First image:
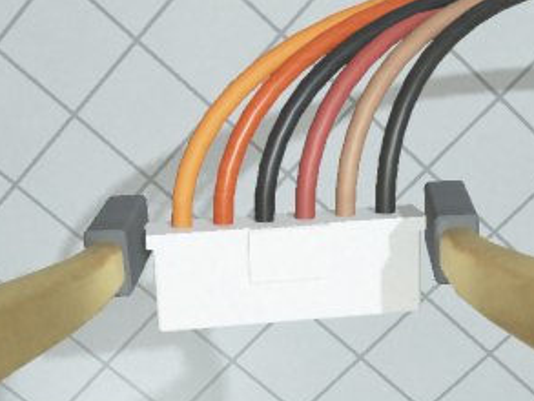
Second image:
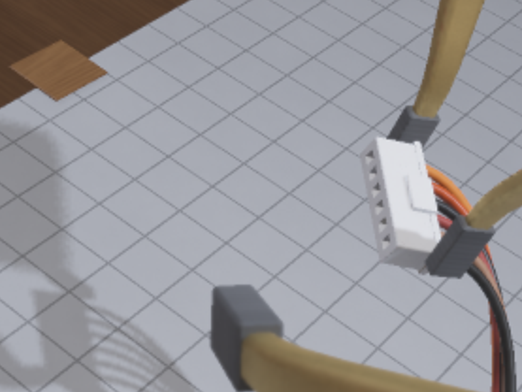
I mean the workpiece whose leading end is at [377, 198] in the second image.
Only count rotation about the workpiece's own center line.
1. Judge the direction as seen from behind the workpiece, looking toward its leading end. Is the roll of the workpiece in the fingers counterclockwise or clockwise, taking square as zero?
Counterclockwise
